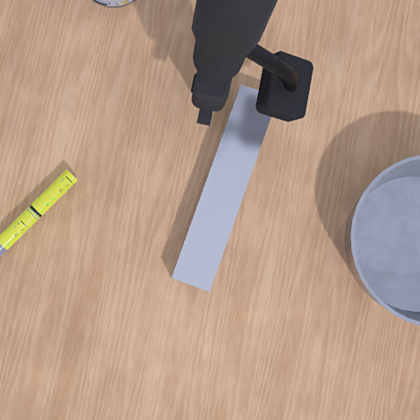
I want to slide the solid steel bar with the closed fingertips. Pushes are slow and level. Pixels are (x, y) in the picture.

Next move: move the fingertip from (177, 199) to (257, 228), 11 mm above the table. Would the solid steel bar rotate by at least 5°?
Yes.

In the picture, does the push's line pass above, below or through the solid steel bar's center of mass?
Below it

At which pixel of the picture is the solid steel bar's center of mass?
(224, 187)
